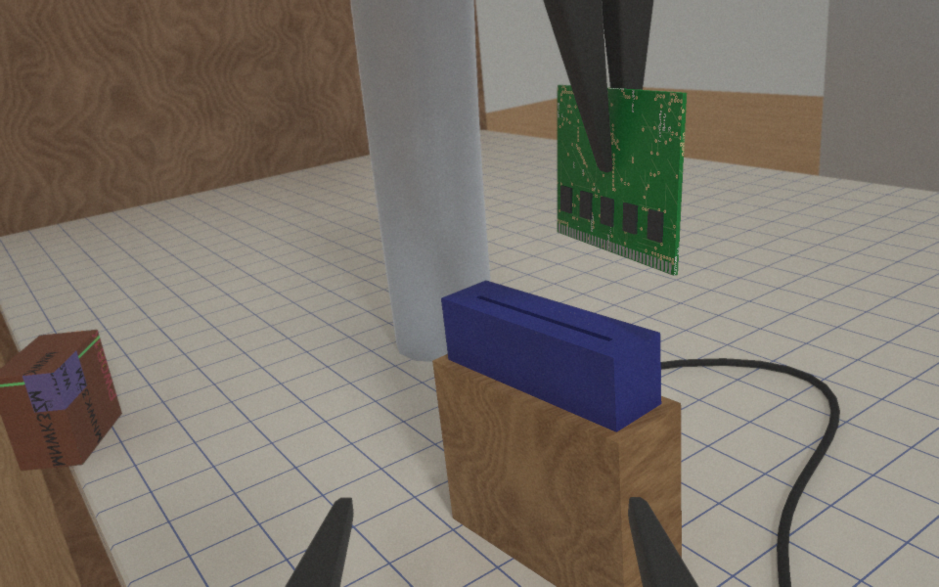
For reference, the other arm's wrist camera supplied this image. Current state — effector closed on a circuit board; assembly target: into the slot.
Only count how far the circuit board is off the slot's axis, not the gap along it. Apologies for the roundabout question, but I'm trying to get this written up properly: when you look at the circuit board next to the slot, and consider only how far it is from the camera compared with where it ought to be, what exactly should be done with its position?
Move it farther from the camera

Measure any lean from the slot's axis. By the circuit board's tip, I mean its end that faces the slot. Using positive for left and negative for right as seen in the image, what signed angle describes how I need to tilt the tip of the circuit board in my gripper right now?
-4°

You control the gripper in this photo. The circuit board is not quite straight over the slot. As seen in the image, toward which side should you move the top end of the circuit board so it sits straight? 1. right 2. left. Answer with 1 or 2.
2

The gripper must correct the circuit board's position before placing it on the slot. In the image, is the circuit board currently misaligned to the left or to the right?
To the right

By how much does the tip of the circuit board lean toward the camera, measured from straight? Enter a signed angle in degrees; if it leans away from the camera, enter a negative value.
4°

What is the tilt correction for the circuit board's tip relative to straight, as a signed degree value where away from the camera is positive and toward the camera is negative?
+4°

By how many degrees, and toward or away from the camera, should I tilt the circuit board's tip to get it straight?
4 degrees, away from the camera.
